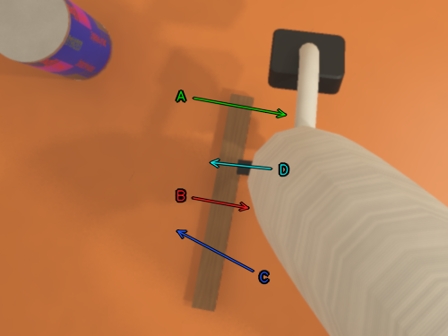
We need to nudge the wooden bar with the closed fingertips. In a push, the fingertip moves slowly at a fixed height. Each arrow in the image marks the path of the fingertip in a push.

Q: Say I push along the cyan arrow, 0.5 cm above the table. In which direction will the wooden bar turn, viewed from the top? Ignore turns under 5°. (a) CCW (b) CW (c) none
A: a
